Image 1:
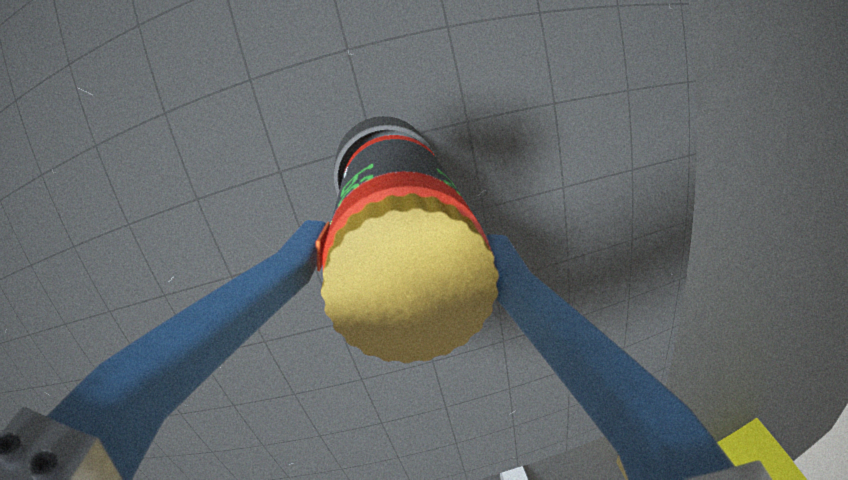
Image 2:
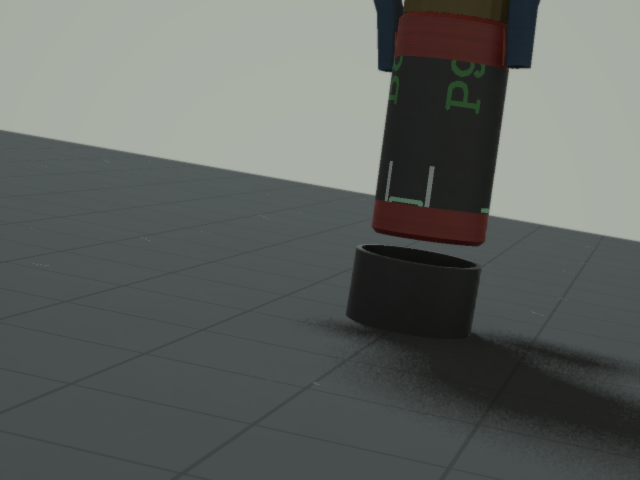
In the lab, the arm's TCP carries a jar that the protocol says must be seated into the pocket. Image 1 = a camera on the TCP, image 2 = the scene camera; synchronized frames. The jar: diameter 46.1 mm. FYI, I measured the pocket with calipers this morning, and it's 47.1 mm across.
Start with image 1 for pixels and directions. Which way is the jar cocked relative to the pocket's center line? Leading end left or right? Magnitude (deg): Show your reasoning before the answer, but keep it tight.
Leading end at [393, 183]
50 mm back along its center line: [399, 221]
If it were straight, that would be at [406, 226]
The difference has a component of 5.1 px left
At about 2.84 px/mm, that's 5.1 / 2.84 = 1.8 mm
Its back end leans asin(1.8 / 50) = 2° that way, so its leading end points right
=> right, 2 degrees

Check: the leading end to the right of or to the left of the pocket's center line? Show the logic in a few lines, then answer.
Leading end at [393, 183], pocket at [386, 177]
Gap along the axis ≈ 7.6 mm
Pushed straight in, it lands at [392, 178]
Its miss has a component of 4.9 px right
Scale that way ≈ 2.09 px/mm
Offset = 4.9 / 2.09 = 2.3 mm
=> right

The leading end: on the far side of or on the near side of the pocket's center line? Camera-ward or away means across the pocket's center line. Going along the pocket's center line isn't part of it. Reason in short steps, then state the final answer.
Image 1: leading end at [393, 183], pocket at [386, 177]
Image 2: leading end at [427, 238], pocket at [419, 256]
Let g be the gap along the axis, d the offset away from image 1's camera, and s the offset to the right in image 1
s ≈ 2.4 mm
In image 1 it looks 3.2 mm out along the axis: 0.3 g + 0.95 d - 0.02 s = 3.2
In image 2 it looks 7.4 mm out along the axis: 0.99 g - 0.11 d - 0.02 s = 7.4
Solving: g = 7.6 mm, d = 1.0 mm
=> far side

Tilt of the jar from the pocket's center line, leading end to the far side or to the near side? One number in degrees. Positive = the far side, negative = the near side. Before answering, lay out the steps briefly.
If it were straight, the jar would be seen about 18° from end-on
It's seen about 16° from end-on
Its back end leans 18 - 16 = 2° to the near side, so its leading end points to the far side
=> 2
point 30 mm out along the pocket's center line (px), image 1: [392, 199]
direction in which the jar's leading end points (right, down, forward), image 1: [-0.10, -0.40, 0.91]
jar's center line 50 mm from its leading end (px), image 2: [444, 115]
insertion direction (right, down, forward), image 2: [-0.15, 0.98, 0.12]
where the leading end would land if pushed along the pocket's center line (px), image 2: [424, 257]

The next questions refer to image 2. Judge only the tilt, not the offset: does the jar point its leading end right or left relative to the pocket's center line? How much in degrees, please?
right, 2 degrees
